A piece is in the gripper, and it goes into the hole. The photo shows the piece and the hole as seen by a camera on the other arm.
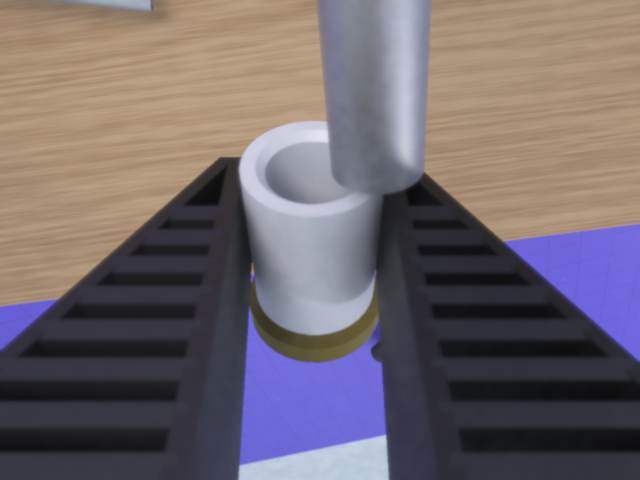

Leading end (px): [377, 166]
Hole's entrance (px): [312, 164]
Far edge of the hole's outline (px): [315, 134]
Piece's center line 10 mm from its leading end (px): [375, 98]
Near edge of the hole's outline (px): [309, 197]
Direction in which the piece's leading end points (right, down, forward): [0.09, 0.77, 0.63]
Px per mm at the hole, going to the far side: 4.7
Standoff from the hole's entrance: 1 mm
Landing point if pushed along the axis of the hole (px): [376, 173]
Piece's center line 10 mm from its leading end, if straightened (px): [382, 103]
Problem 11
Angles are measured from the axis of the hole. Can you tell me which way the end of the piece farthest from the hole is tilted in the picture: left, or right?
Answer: Left
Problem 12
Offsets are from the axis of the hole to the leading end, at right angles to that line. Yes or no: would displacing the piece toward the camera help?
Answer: No
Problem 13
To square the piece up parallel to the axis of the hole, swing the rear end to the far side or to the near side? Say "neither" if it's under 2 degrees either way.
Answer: Near side
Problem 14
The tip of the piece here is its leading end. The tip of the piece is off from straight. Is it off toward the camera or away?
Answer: toward
